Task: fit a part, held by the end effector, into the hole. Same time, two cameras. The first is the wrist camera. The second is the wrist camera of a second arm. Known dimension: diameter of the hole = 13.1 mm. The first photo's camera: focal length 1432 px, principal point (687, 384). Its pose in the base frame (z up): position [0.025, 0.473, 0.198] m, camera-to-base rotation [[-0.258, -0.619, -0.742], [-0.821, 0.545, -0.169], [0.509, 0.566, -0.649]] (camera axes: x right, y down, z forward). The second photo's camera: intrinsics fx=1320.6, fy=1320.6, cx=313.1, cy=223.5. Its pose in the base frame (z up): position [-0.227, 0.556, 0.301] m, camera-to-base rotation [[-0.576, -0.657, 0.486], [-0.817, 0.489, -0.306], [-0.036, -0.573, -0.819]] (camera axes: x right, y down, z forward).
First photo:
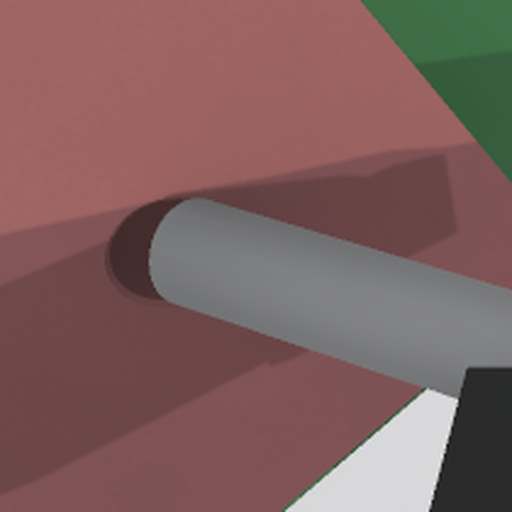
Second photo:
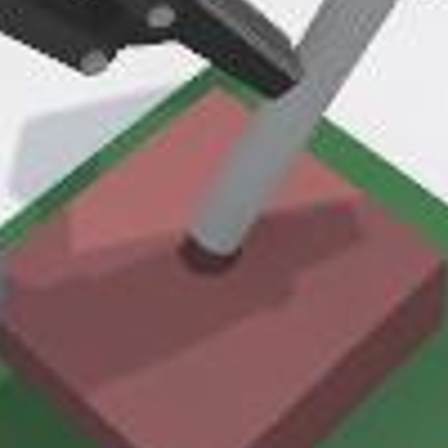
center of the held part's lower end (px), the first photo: (191, 251)
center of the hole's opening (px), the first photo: (171, 253)
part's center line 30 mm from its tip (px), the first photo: (407, 320)
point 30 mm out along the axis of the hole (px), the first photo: (253, 405)
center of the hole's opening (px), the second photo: (210, 249)
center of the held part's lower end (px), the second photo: (214, 233)
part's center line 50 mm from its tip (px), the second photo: (315, 71)
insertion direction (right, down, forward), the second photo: [0.04, 0.57, 0.82]
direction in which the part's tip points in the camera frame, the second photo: [-0.46, 0.66, 0.60]
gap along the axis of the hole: 3 mm
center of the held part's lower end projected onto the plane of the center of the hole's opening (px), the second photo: (215, 241)
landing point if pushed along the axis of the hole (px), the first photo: (182, 236)

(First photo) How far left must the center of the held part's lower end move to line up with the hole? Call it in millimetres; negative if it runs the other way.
2

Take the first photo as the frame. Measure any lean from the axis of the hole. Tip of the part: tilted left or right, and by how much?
Left by 32°

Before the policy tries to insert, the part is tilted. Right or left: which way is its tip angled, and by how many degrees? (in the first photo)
Left, 32 degrees

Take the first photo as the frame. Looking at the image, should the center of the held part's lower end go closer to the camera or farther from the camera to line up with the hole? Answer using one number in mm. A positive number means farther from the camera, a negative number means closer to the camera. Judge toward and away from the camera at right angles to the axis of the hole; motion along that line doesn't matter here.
1

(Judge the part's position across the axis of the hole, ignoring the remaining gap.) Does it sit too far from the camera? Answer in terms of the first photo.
No.
